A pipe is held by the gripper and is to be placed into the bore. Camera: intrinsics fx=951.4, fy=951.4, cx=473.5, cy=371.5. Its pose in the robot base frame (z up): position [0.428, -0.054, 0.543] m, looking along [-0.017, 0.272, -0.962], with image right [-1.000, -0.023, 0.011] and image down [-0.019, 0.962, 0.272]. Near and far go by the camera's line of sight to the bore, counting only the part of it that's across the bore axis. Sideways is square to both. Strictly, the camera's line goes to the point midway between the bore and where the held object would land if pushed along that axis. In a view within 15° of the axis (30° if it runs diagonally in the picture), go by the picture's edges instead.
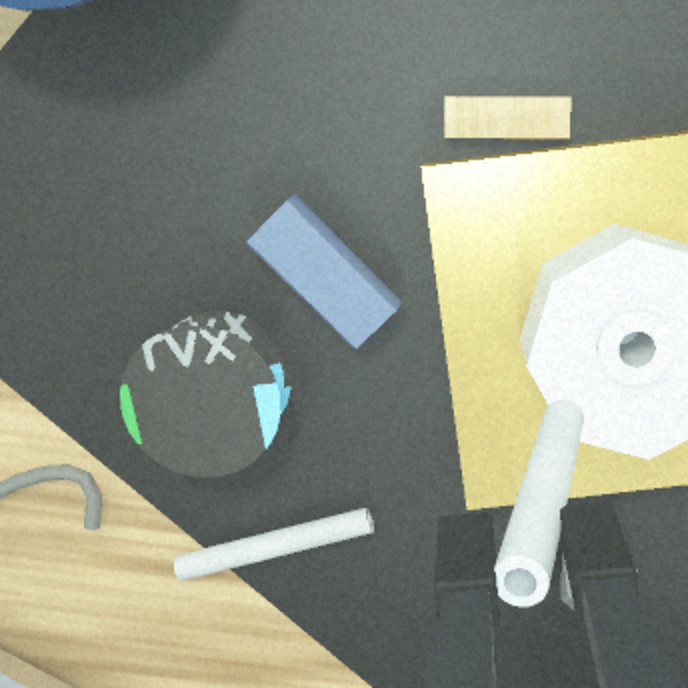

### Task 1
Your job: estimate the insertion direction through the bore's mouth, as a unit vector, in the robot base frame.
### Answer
[0.00, 0.00, -1.00]

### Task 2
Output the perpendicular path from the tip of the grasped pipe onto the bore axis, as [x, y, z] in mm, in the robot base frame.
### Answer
[-21.6, -2.6, 0.0]

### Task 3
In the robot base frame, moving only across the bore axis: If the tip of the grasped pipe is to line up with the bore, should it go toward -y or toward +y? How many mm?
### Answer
-y, 3 mm

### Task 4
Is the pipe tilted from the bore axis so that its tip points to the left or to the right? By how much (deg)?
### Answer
Right, 12 deg

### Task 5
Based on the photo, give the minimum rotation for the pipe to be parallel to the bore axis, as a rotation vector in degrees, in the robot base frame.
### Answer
[4, -11, 0]

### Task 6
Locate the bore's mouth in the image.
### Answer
[637, 350]

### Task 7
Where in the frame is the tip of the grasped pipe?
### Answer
[563, 418]

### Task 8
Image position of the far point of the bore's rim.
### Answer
[645, 365]

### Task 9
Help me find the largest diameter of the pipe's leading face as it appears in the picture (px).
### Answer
40 px

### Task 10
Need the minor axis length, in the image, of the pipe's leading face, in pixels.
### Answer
37 px

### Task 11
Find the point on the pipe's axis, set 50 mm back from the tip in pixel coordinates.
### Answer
[529, 547]

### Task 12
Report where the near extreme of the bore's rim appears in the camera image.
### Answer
[629, 334]

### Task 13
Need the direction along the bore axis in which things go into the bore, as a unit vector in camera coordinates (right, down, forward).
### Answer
[-0.01, -0.27, 0.96]

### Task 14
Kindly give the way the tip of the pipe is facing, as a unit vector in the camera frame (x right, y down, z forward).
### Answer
[0.19, -0.32, 0.93]

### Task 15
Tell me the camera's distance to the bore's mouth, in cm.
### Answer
22.6 cm

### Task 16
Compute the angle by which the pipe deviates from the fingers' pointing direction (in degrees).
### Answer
11 deg

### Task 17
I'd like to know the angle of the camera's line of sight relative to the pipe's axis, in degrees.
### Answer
22 deg

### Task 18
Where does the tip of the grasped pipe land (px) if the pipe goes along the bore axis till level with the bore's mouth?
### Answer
[545, 358]
